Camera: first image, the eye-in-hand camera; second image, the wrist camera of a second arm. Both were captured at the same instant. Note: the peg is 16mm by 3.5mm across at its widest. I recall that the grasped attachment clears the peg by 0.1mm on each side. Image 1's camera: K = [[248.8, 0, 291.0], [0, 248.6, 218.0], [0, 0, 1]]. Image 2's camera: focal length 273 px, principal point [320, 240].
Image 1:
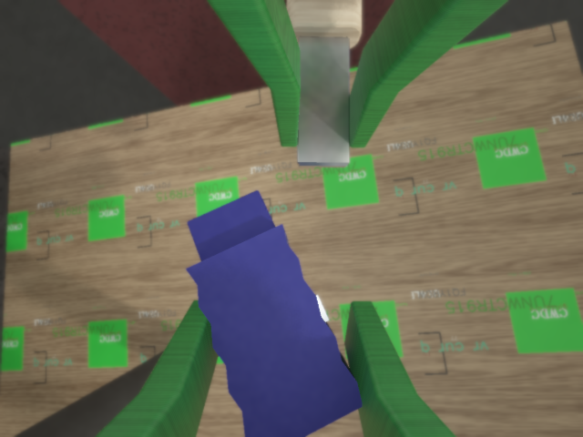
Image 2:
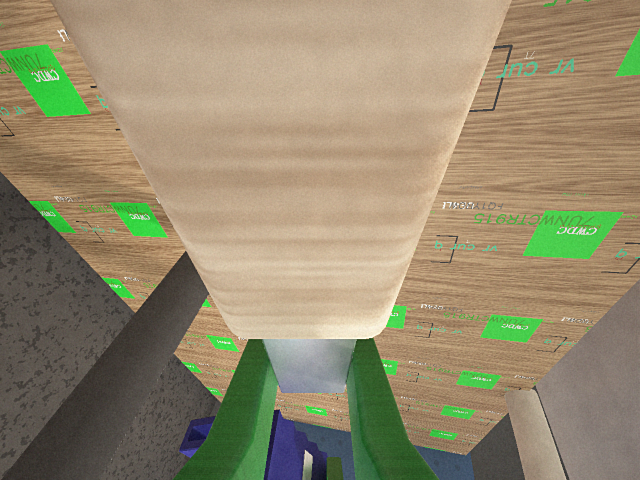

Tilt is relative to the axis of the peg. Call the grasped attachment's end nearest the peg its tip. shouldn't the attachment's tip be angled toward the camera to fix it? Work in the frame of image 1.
yes
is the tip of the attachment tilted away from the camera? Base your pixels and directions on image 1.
yes
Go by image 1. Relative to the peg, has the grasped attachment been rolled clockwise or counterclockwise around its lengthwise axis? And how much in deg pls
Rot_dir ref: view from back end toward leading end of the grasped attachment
1° counterclockwise
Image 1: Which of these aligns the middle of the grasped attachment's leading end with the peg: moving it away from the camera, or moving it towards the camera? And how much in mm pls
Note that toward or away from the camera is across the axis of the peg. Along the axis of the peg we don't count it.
6 mm away
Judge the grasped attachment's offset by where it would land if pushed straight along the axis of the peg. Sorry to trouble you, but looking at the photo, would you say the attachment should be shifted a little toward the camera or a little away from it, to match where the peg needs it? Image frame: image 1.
away
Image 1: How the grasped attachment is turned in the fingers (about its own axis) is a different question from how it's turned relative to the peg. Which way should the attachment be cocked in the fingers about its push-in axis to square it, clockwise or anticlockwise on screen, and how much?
clockwise, 3°
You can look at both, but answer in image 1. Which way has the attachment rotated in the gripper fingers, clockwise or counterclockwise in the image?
Counterclockwise
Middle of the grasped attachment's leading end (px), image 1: [226, 209]
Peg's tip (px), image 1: [322, 166]
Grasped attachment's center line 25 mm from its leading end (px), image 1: [262, 295]
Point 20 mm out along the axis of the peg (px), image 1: [322, 231]
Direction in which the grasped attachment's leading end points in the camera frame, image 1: [-0.42, -0.87, 0.24]
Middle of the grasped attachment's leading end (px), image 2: [212, 430]
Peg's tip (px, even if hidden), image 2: [312, 386]
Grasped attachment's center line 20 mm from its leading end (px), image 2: [252, 457]
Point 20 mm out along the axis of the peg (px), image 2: [314, 405]
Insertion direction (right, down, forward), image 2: [0.00, -0.68, -0.73]
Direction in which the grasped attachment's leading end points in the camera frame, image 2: [-0.43, -0.76, -0.49]
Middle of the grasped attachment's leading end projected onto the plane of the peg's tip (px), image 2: [195, 420]
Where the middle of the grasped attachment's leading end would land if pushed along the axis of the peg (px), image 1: [227, 159]
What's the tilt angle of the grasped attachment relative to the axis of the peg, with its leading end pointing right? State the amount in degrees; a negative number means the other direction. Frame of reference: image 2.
-25
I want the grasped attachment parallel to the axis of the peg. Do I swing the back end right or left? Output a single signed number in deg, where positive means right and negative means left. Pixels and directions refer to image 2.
-25
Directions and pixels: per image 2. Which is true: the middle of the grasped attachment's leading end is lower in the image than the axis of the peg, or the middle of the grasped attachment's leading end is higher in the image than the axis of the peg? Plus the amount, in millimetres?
7 mm lower
